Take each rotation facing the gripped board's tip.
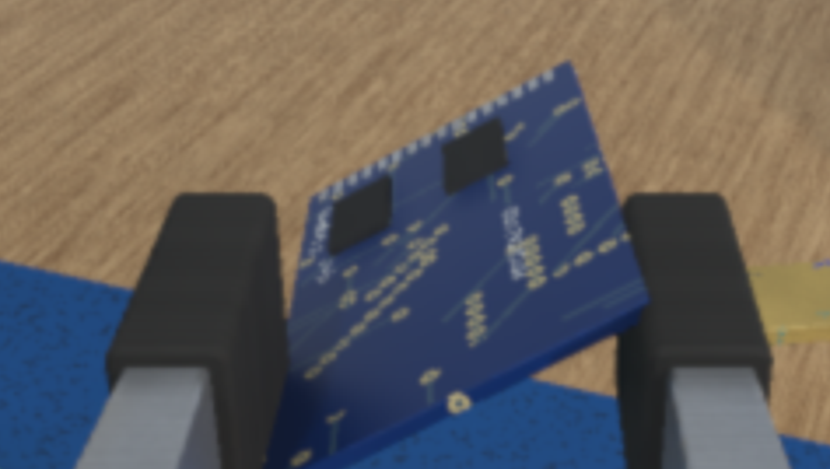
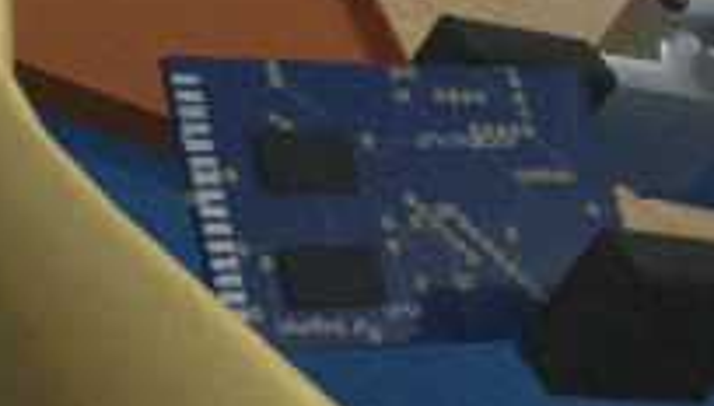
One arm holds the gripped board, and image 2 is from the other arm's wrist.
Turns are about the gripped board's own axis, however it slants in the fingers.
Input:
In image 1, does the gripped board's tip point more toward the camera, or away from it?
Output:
away
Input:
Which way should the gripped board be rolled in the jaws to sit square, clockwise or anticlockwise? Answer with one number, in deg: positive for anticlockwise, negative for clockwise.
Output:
28
